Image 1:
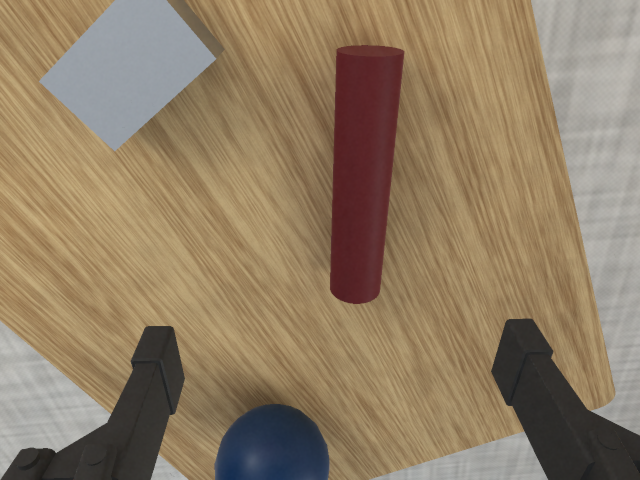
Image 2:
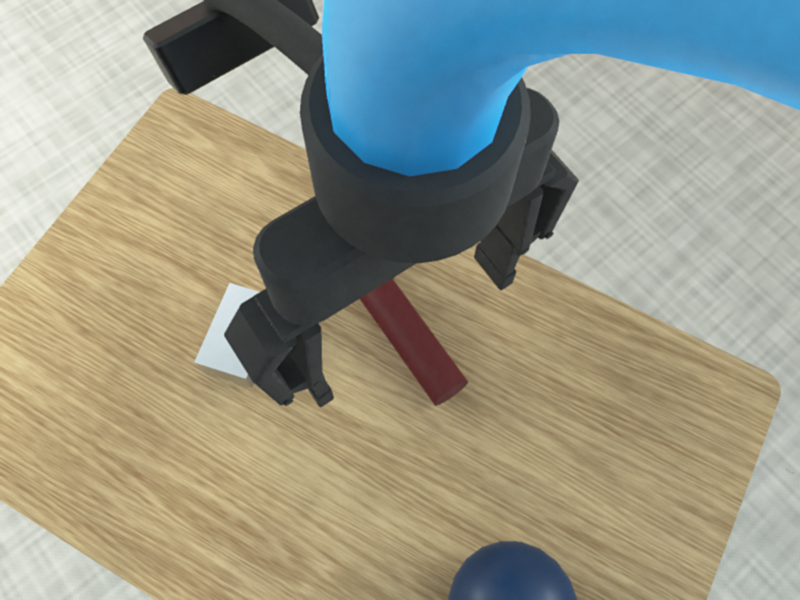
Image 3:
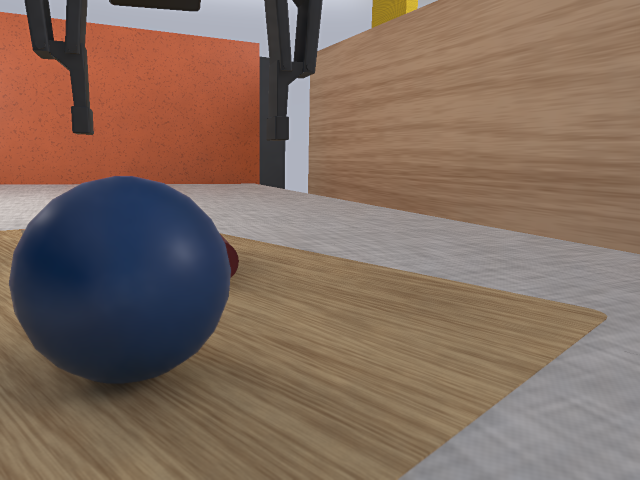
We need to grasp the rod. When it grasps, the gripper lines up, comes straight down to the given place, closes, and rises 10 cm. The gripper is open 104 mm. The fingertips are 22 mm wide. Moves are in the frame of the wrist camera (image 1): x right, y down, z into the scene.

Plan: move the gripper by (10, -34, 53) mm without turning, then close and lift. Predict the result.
It slips out of the fingers as they lift.

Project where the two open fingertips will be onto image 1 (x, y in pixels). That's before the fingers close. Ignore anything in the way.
(239, 246) and (473, 243)

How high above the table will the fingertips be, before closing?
22 mm

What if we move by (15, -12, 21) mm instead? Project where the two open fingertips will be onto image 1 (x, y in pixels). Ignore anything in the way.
(238, 306) and (516, 301)

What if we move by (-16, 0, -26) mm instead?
(88, 377) and (474, 368)

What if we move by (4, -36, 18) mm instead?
(207, 243) and (489, 239)

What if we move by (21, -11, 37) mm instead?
(259, 302) and (512, 297)
